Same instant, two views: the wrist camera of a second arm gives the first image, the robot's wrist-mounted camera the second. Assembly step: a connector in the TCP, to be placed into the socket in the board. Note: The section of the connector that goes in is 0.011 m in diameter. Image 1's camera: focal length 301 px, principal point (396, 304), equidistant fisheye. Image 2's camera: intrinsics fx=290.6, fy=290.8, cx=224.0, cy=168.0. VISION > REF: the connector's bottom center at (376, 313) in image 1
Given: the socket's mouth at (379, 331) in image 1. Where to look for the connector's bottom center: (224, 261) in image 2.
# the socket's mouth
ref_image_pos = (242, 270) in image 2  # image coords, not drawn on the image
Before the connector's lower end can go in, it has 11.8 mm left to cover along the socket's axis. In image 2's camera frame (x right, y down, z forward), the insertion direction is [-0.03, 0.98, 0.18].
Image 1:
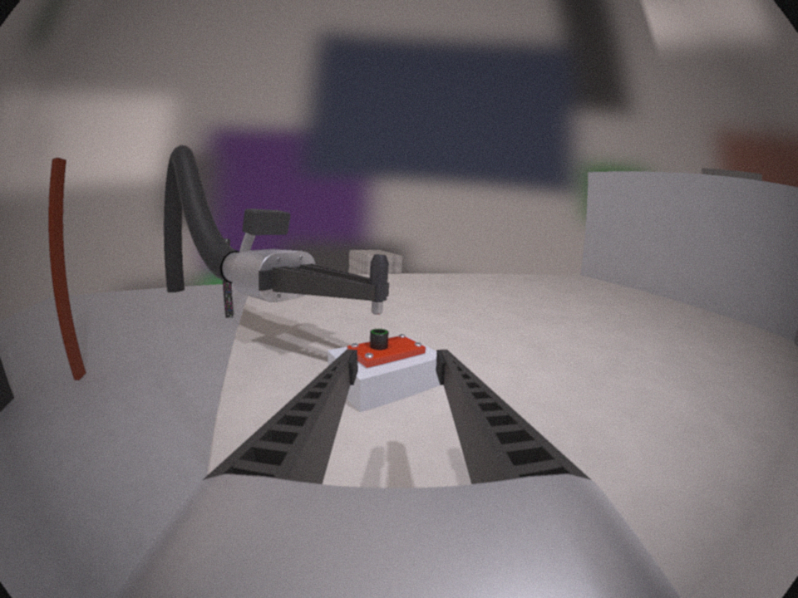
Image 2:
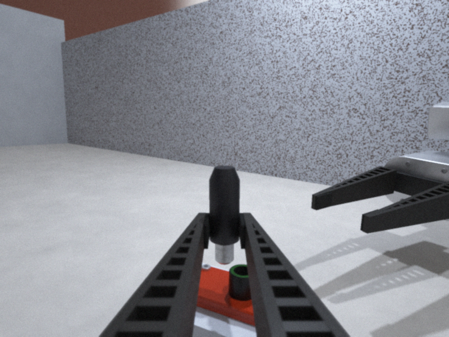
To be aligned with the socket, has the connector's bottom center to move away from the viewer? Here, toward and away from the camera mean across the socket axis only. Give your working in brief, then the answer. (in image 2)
Image 2: bottom at (224, 261), socket at (242, 270)
Image 1: bottom at (376, 313), socket at (379, 331)
Let g be the gap along the axis, d the offset away from image 2's camera, and s the offset to the right in image 2
s ≈ -11.3 mm
In image 2 it looks 4.4 mm out along the axis: 0.87 g + 0.49 d + 0.02 s = 4.4
In image 1 it looks -3.0 mm across the axis (right is positive): 0.82 d - 0.57 s = -3.0
Solving: g = 11.8 mm, d = -11.5 mm
So: Yes
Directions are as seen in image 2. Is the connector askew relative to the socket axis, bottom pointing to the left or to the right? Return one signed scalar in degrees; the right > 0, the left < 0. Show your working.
Bottom at (224, 261)
50 mm back along its center line: (224, 177)
If it were straight, that would be at (226, 177)
The difference has a component of 2.4 px to the left
At about 1.81 px/mm, that's 2.4 / 1.81 = 1.3 mm
Its top leans asin(1.3 / 50) = 1° that way, so its bottom points to the right
So: +1
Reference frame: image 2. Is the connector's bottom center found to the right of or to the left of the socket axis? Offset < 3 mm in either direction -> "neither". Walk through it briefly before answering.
Bottom at (224, 261), socket at (242, 270)
Gap along the axis ≈ 11.8 mm
Pushed straight in, it lands at (223, 279)
Its miss has a component of 18.6 px to the left
Scale that way ≈ 1.65 px/mm
Offset = 18.6 / 1.65 = 11.3 mm
So: Left
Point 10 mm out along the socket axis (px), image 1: (379, 320)
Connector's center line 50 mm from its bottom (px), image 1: (379, 260)
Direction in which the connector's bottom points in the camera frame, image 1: [-0.07, 0.97, 0.23]
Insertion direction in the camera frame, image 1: [-0.05, 0.97, 0.25]
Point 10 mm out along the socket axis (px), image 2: (243, 255)
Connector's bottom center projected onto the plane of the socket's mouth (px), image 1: (376, 325)
